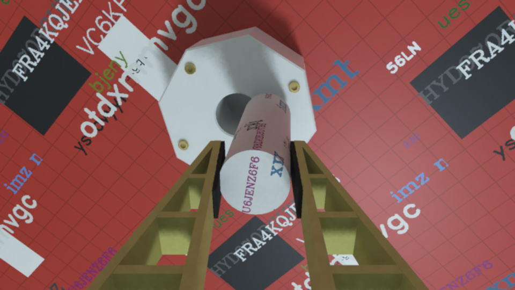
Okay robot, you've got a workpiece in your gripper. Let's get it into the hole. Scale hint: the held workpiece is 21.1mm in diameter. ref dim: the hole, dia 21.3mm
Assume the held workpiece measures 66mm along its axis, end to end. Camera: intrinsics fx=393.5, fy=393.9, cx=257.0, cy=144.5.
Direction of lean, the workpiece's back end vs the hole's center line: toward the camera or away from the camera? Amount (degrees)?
toward, 1 degree
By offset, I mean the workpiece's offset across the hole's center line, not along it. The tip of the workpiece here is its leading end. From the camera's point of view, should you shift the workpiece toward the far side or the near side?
The far side
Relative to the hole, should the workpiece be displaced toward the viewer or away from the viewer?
Away from the viewer
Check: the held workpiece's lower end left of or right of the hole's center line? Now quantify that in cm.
right, 1.31 cm
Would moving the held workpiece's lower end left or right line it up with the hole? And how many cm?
left, 1.31 cm
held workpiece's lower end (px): (267, 116)
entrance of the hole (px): (237, 115)
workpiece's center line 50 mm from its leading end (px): (258, 161)
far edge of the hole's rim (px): (231, 135)
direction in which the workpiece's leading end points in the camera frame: [0.08, -0.37, 0.93]
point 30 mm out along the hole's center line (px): (227, 138)
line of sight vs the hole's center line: 20 degrees
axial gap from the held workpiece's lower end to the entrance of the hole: 0.85 cm
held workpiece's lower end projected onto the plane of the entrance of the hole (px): (268, 110)
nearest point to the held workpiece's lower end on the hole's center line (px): (235, 121)
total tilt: 1 degree
